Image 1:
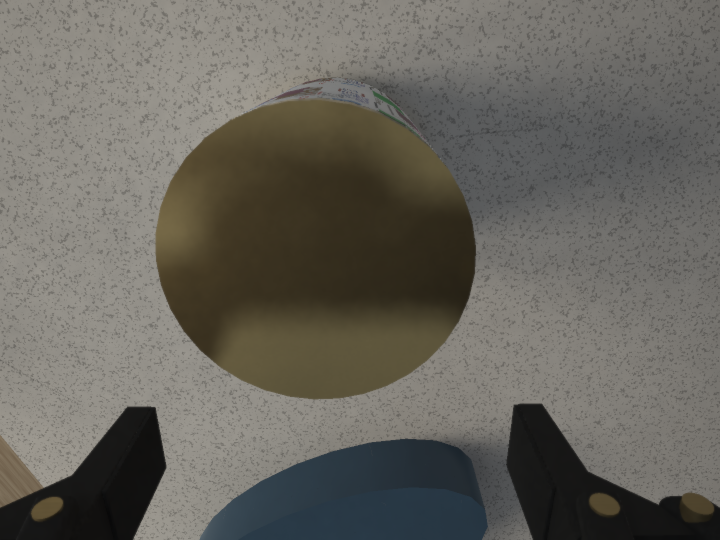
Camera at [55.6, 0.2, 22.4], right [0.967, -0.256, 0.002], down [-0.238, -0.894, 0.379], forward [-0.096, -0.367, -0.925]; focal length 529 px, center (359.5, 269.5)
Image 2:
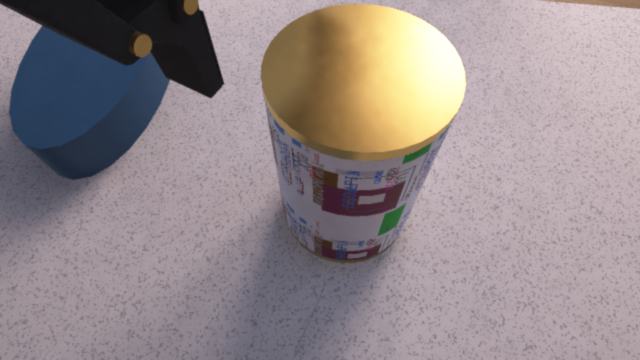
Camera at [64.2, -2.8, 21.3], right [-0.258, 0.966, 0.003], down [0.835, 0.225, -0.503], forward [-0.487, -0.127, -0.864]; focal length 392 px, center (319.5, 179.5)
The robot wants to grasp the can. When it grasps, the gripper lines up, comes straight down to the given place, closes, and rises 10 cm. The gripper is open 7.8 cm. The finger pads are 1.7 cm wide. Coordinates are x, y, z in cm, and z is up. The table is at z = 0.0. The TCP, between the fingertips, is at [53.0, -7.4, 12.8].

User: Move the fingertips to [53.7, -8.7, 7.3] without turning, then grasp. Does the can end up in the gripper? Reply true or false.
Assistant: false

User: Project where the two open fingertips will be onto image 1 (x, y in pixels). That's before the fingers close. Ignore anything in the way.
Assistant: [255, 352] and [492, 350]
